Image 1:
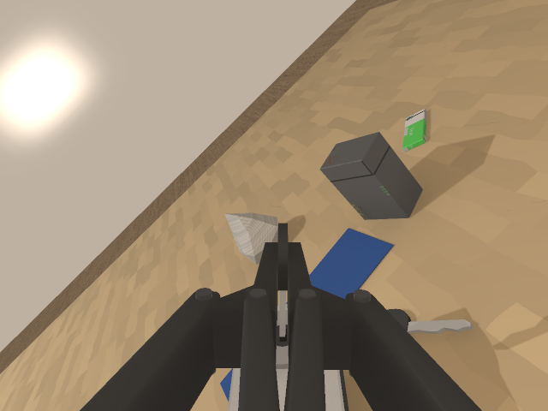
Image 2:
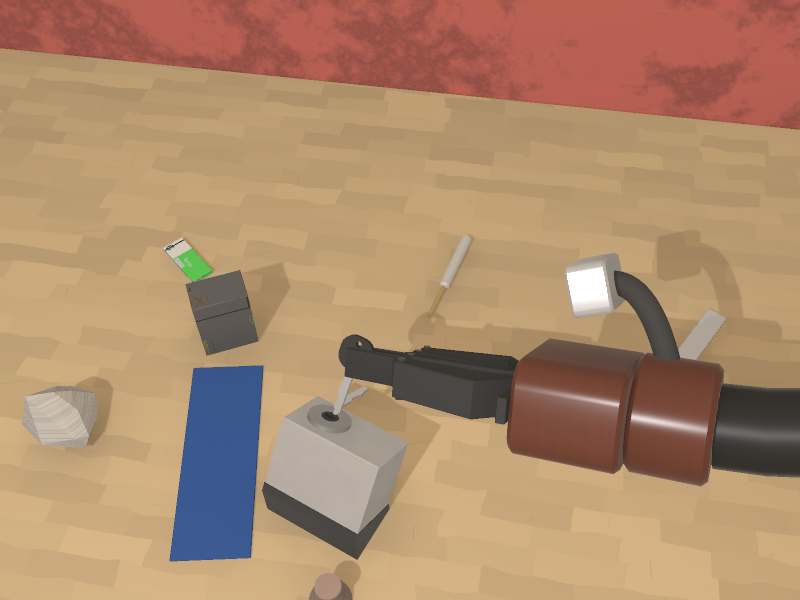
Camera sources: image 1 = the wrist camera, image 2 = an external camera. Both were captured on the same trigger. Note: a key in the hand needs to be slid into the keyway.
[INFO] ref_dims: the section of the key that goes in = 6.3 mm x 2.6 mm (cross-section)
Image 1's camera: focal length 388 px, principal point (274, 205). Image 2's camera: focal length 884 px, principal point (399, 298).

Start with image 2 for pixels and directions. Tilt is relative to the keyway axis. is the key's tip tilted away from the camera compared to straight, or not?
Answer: no

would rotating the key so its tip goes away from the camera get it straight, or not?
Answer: yes

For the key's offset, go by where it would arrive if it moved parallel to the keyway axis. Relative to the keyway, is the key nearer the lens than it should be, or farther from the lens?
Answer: Nearer

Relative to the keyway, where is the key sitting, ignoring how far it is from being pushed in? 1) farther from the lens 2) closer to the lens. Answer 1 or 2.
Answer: 2

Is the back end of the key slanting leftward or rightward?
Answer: It slants rightward.

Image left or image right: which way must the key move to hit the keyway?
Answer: Image left

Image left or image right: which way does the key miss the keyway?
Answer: Image right

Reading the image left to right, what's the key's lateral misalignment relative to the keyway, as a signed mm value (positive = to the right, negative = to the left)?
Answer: +2.7 mm
